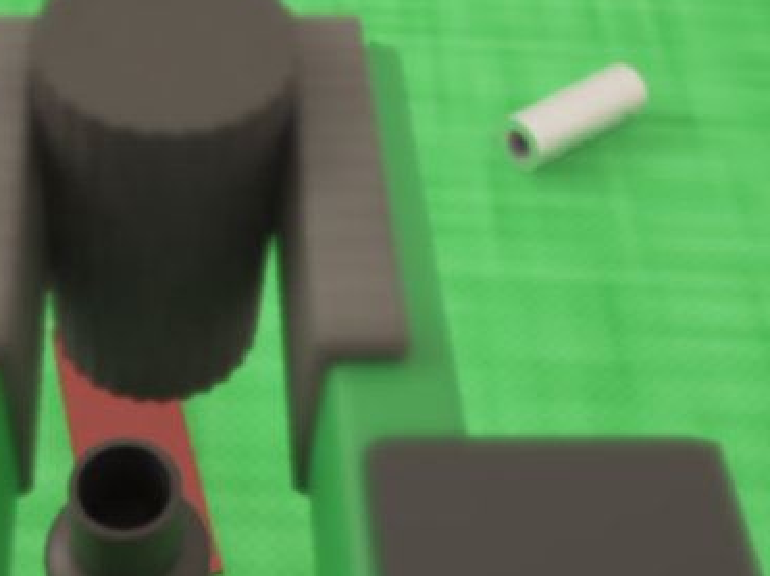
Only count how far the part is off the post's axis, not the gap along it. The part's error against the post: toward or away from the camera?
Away

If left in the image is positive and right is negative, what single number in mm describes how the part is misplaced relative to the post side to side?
-2.9 mm

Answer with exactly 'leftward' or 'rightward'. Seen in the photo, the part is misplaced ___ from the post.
rightward

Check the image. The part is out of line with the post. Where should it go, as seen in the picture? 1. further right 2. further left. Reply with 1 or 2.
2
